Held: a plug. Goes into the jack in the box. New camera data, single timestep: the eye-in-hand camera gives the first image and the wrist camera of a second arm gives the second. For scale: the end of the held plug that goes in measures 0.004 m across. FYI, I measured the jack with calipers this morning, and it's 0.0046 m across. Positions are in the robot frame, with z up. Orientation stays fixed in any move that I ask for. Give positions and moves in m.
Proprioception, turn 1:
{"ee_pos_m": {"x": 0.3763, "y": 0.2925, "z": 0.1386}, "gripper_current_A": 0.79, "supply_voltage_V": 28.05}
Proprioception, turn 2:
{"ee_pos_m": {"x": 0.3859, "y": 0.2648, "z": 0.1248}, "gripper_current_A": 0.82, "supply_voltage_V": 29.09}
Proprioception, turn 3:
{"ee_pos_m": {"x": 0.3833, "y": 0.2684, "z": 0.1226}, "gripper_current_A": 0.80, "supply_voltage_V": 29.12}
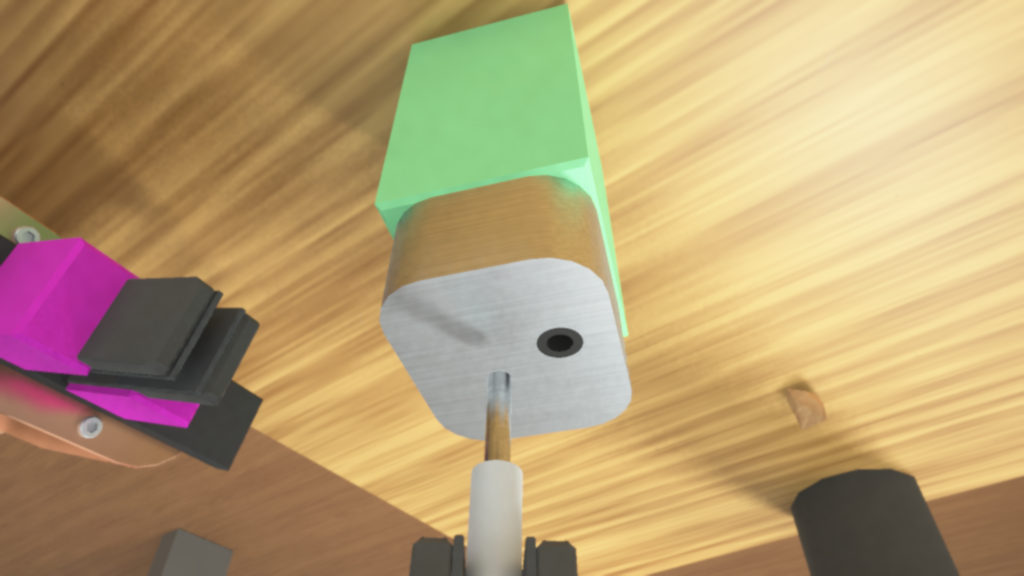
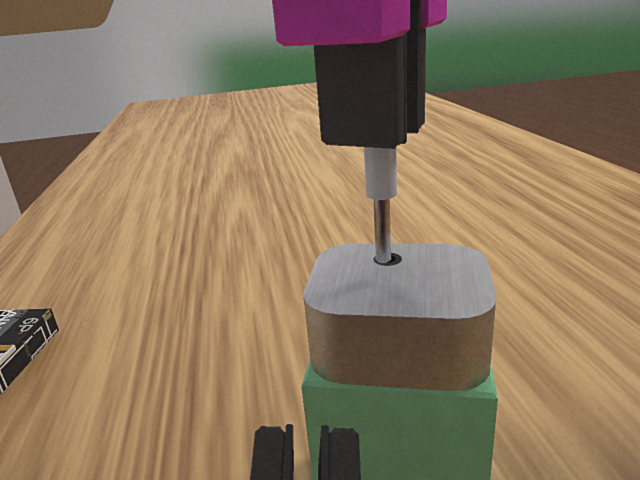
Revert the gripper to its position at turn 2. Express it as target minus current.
{"x": 0.0026, "y": -0.0036, "z": 0.0022}
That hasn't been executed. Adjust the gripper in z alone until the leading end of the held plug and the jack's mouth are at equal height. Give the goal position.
{"x": 0.3833, "y": 0.2684, "z": 0.1175}
